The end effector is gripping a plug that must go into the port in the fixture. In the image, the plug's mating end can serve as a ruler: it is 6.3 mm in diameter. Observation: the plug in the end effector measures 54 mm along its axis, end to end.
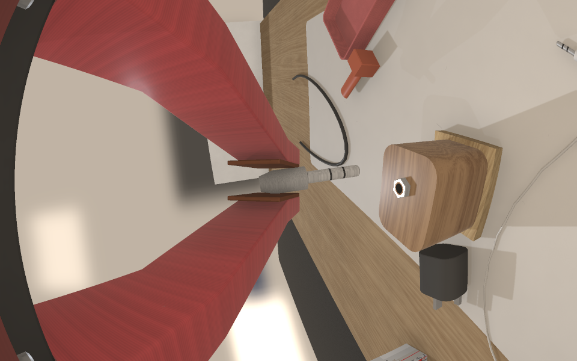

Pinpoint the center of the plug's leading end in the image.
[358, 170]
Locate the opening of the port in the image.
[399, 188]
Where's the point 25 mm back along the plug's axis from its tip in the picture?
[314, 176]
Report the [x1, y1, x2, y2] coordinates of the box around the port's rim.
[395, 183, 402, 193]
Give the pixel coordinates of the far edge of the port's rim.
[396, 188]
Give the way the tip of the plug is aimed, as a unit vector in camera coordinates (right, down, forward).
[0.98, -0.14, 0.11]
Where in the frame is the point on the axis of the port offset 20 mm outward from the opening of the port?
[374, 193]
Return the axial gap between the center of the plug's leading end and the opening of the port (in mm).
34.3
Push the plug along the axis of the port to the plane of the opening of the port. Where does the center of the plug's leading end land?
[405, 163]
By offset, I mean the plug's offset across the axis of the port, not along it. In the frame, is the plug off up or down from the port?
up
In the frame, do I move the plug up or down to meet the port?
down
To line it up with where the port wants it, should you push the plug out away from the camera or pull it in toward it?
Push out
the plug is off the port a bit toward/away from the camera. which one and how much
toward, 10.8 mm
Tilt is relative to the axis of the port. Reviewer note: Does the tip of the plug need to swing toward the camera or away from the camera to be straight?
The tip needs to swing 7° away from the camera.
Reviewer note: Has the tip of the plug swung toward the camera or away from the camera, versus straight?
The tip has swung 7° toward the camera.
